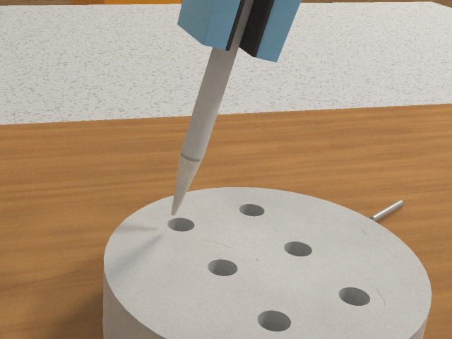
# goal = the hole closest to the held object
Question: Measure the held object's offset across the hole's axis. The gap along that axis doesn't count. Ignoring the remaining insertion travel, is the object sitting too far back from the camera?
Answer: No.
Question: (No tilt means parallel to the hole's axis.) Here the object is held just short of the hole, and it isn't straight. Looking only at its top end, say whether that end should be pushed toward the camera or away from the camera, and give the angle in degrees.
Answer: Toward the camera, 4°
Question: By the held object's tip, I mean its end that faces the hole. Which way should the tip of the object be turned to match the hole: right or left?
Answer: Right
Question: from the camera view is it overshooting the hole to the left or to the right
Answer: to the left
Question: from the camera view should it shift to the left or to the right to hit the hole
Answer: to the right
